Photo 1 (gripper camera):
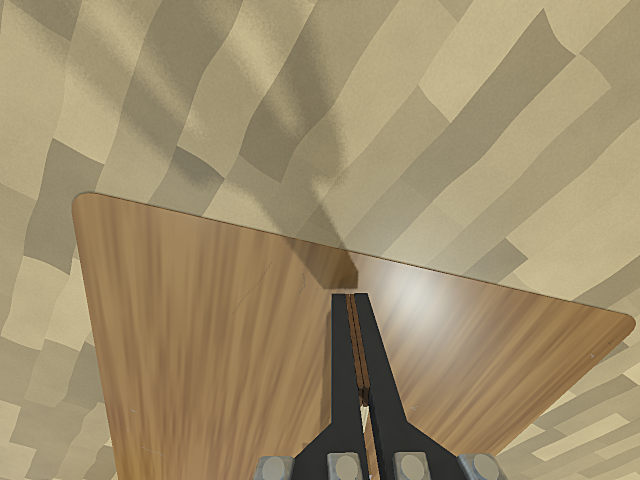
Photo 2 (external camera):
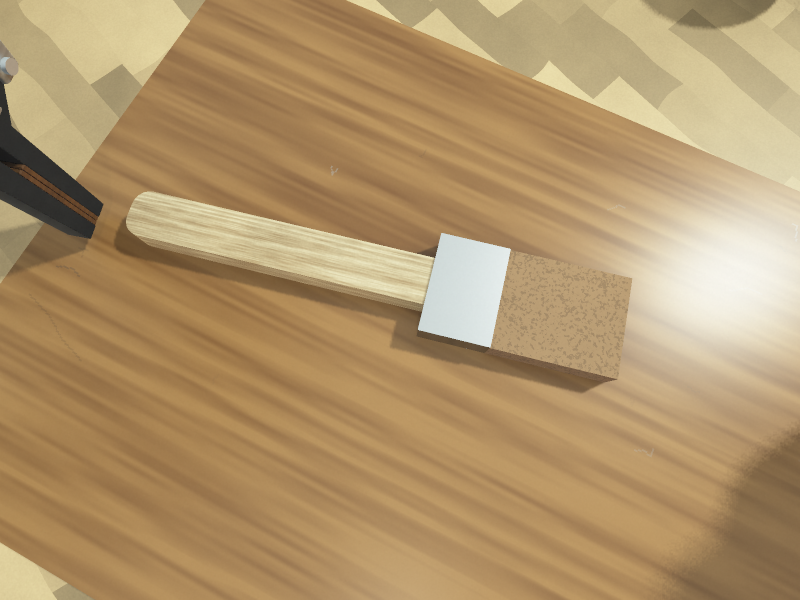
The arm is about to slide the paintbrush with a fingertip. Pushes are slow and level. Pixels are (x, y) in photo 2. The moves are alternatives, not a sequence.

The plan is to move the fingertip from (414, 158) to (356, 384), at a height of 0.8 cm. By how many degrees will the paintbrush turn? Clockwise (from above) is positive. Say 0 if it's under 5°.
-37

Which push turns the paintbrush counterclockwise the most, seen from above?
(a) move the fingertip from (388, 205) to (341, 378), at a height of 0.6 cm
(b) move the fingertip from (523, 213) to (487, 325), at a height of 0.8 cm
(a)

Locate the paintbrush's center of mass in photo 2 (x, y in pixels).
(411, 281)

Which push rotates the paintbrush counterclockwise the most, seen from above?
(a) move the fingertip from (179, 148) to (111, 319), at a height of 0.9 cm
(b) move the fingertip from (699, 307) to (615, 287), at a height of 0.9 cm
(a)

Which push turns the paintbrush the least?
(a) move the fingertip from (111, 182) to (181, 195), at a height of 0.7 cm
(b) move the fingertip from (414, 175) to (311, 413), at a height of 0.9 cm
(a)

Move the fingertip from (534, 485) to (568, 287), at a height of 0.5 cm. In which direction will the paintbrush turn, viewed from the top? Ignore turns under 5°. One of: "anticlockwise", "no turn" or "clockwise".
anticlockwise

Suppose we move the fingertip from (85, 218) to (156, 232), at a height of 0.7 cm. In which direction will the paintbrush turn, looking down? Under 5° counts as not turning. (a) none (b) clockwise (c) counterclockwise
a

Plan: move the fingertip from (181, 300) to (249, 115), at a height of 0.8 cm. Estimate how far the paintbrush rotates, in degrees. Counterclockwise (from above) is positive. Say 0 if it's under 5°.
-31

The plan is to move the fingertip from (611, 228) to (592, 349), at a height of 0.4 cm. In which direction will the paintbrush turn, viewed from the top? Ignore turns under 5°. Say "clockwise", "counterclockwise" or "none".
clockwise

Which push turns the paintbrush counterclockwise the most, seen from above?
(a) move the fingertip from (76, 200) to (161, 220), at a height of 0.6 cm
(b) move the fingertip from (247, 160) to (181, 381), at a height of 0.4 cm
(b)
